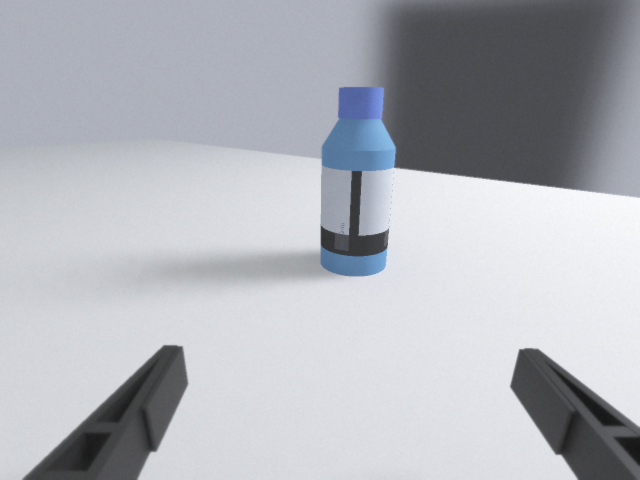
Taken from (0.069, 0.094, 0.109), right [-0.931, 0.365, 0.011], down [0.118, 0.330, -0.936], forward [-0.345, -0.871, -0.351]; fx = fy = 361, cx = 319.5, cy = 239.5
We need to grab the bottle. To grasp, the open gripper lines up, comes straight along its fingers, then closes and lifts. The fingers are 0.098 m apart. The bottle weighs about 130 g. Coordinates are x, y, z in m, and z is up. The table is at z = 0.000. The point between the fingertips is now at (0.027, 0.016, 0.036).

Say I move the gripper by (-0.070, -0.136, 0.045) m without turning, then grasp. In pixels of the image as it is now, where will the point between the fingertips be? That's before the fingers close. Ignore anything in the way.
(359, 152)

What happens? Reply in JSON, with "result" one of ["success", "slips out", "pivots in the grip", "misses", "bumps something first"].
{"result": "success"}

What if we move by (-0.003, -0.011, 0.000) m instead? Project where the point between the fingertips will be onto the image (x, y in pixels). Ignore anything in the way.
(343, 342)

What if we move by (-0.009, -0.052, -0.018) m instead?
(315, 320)

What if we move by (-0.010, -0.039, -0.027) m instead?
(329, 355)

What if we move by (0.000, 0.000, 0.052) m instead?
(358, 195)

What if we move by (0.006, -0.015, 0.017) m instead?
(314, 294)

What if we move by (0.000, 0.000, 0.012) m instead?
(352, 332)

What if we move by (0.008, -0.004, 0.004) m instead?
(321, 352)
